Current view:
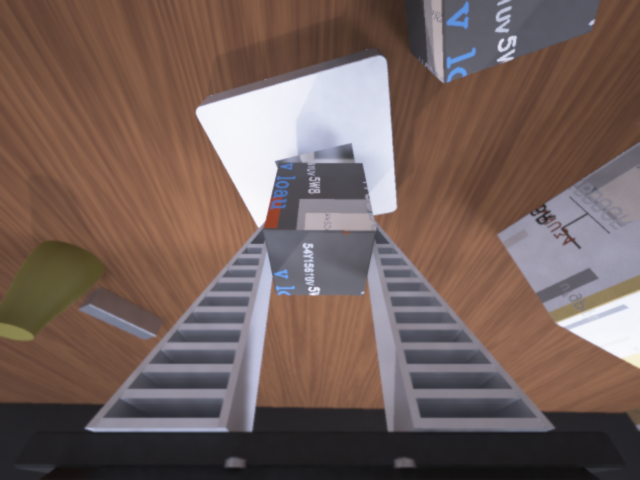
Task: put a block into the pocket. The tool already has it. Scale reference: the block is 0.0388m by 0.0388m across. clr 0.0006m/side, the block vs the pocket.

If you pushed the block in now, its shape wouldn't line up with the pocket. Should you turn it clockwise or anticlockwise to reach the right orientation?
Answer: Turn it anticlockwise.
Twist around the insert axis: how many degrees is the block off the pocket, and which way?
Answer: 14°, clockwise
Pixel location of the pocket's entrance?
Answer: [321, 185]
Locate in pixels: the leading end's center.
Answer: [320, 196]
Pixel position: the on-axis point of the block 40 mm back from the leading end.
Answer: [319, 254]
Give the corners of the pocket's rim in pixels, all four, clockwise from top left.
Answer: [274, 160], [351, 142], [363, 206], [297, 219]
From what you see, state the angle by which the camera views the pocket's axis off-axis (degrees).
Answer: 33°
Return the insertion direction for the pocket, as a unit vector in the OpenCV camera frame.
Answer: [0.01, -0.70, 0.71]
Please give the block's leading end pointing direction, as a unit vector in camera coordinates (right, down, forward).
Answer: [0.01, -0.70, 0.71]
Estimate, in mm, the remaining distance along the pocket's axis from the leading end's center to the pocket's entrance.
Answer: 11.7 mm
